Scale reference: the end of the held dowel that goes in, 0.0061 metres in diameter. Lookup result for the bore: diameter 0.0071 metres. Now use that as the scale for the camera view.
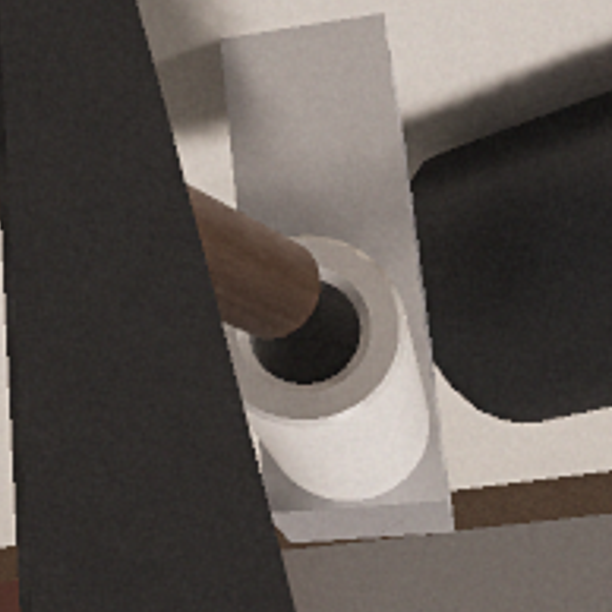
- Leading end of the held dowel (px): (273, 288)
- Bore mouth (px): (302, 328)
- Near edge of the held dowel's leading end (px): (290, 332)
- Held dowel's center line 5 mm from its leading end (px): (230, 267)
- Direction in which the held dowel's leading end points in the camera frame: [0.66, 0.28, 0.70]
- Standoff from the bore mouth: 10 mm
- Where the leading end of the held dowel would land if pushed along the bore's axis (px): (293, 329)
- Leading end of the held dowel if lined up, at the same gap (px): (283, 286)
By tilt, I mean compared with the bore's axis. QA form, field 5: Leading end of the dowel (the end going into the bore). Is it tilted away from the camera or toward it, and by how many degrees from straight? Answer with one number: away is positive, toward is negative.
-9°
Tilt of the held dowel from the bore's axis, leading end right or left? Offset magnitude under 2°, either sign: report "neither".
Right
